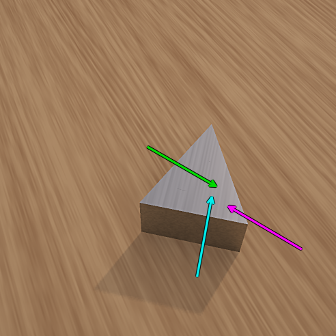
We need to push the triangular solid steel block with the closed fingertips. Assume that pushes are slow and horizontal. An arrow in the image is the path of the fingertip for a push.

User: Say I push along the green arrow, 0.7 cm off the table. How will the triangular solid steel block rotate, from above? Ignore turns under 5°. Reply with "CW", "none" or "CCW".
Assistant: CW
